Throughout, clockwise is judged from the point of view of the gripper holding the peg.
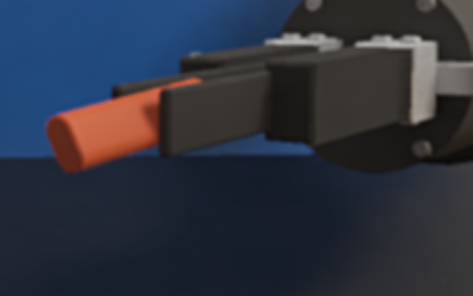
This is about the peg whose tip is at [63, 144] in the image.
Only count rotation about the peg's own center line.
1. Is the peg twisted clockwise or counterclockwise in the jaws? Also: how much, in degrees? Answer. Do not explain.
Clockwise, 27°

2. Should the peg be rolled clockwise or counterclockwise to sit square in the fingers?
Counterclockwise
